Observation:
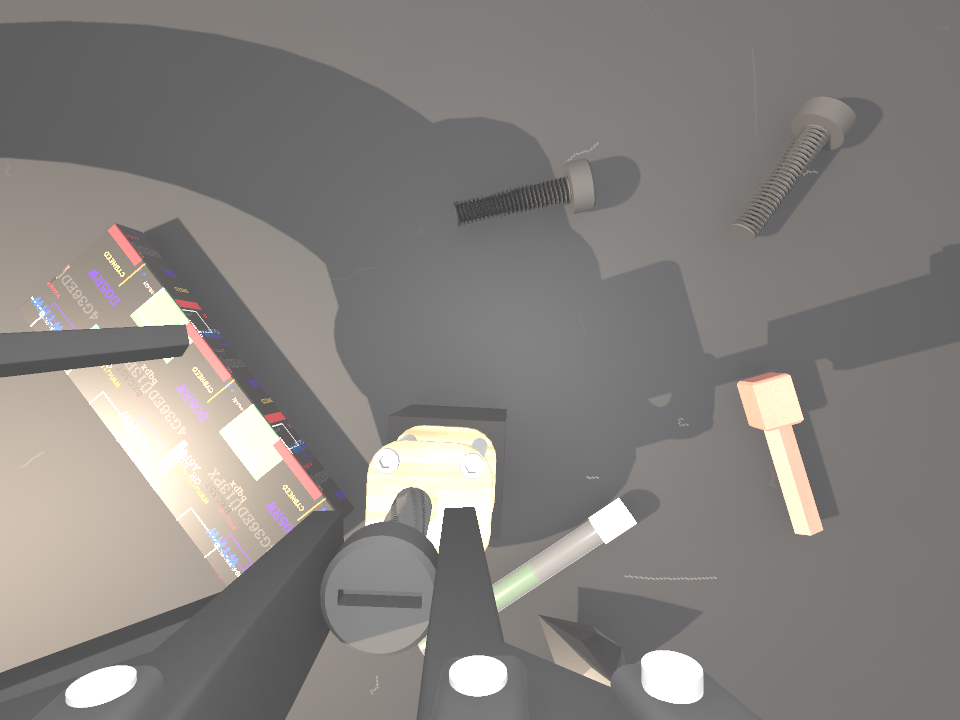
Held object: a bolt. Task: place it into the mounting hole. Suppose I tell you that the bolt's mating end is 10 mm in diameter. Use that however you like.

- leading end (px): (412, 505)
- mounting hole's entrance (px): (417, 504)
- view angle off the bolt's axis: 16°
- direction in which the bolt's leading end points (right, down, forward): [-0.01, -0.01, 1.00]
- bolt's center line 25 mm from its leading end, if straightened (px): (390, 540)
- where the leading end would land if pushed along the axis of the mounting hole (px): (418, 498)

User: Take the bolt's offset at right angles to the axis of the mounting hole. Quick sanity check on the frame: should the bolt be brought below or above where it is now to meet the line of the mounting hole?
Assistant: Below

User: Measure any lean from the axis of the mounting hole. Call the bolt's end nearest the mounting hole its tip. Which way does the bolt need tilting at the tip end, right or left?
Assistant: Right

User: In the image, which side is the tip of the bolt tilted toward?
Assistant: Left

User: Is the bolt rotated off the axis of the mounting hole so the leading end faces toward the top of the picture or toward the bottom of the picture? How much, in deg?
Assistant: 0°
